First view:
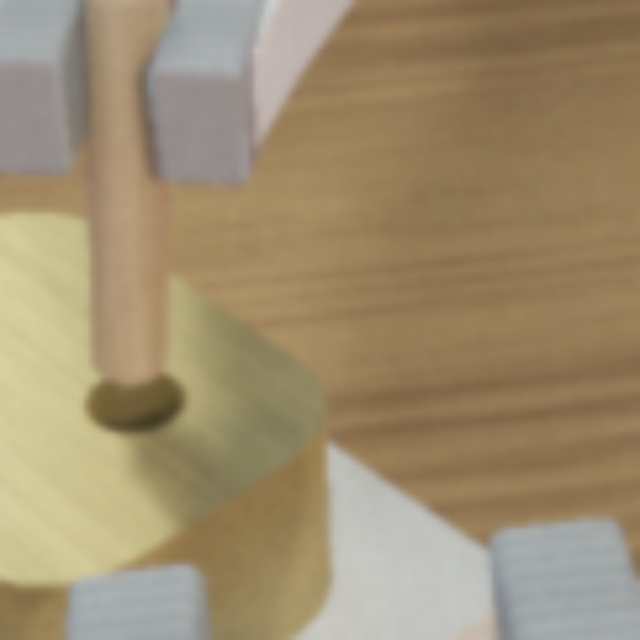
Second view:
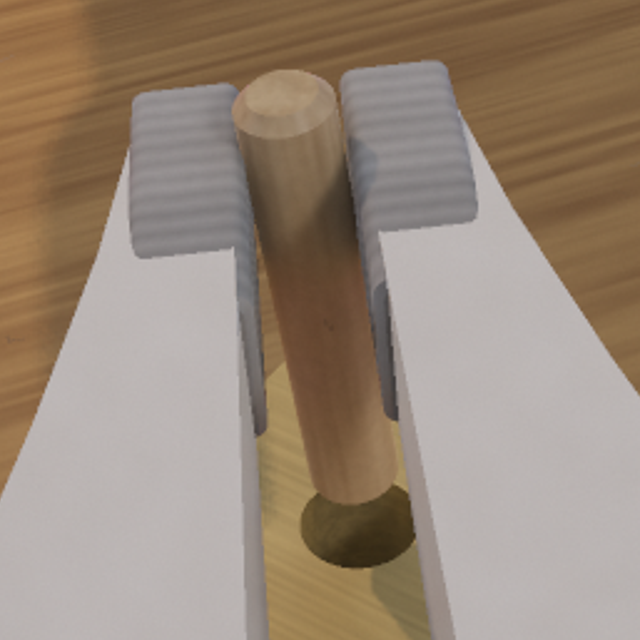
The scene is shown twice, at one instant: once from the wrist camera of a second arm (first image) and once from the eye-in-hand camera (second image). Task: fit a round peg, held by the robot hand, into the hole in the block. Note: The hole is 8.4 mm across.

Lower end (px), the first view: (129, 370)
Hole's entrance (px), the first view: (135, 400)
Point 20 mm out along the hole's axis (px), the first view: (112, 195)
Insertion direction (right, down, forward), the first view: [0.02, 0.78, 0.63]
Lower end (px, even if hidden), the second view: (355, 476)
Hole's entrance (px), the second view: (359, 521)
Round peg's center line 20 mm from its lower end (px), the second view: (314, 264)
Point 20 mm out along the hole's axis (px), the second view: (336, 292)
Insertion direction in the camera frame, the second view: [0.09, 0.89, 0.45]
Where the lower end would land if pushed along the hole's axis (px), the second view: (359, 514)
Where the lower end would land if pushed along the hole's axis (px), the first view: (133, 405)
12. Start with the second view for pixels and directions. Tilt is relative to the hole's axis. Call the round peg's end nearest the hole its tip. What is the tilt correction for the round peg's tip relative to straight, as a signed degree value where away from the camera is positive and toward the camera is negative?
-6°
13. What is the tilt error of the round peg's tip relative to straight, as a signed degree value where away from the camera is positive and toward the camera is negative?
+6°
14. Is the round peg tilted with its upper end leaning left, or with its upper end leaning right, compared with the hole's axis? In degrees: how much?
3° left
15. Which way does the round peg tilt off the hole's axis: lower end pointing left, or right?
Right
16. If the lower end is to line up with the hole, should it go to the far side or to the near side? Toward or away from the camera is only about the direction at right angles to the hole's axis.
Near side
